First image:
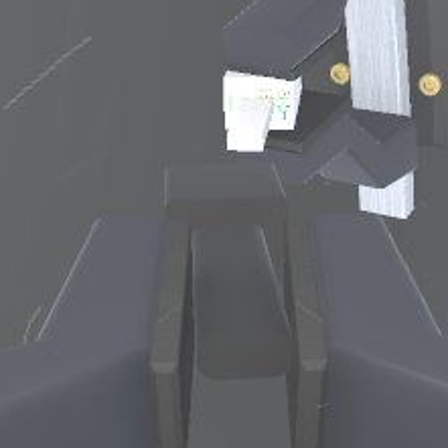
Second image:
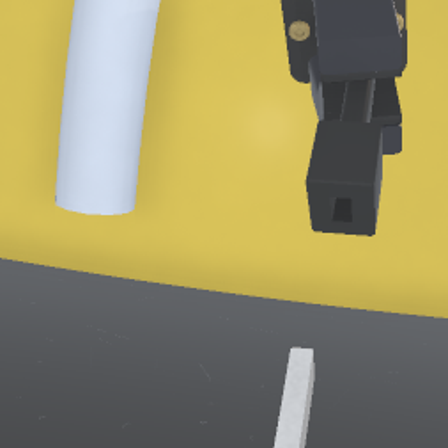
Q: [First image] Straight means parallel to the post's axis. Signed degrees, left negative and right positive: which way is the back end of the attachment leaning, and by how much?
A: +10°
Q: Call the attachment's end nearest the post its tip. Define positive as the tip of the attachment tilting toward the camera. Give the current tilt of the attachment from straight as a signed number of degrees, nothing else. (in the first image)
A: -9
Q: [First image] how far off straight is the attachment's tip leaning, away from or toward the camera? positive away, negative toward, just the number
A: +9°
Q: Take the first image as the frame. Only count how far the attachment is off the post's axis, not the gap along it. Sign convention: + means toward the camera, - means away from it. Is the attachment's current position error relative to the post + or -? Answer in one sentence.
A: The error is +.
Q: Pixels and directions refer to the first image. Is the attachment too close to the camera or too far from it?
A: Too close
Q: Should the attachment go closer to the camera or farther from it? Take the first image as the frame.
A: Farther
